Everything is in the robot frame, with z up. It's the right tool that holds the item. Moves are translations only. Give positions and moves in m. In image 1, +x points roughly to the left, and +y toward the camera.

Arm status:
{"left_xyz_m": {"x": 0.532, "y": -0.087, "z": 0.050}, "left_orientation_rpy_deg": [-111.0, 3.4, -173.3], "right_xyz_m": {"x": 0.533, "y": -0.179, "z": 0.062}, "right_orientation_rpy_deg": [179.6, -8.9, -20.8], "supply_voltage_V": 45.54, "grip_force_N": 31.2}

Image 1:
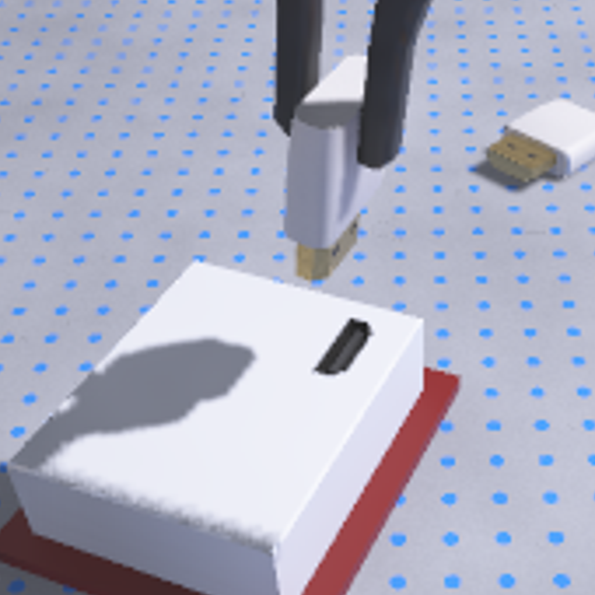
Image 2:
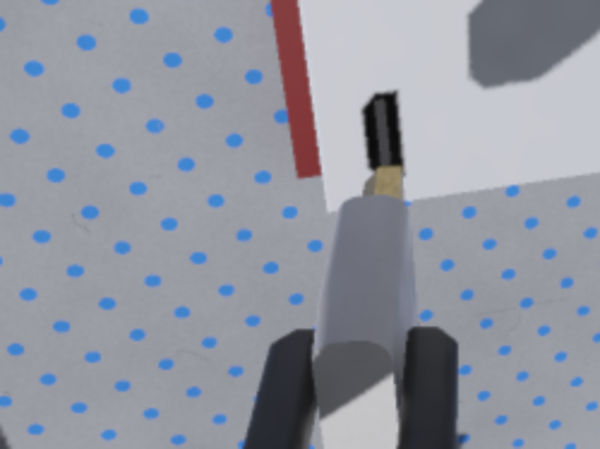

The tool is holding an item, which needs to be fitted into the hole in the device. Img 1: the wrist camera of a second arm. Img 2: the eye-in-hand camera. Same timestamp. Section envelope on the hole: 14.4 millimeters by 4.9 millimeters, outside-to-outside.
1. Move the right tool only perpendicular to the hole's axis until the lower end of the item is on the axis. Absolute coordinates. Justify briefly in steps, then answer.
Now at {"x": 0.533, "y": -0.179, "z": 0.062}
Move by {"x": -0.001, "y": -0.004, "z": 0.000}
x: 0.533 - 0.001 = 0.532
y: -0.179 - 0.004 = -0.183
z: 0.062 + 0.000 = 0.062
Answer: {"x": 0.532, "y": -0.183, "z": 0.062}
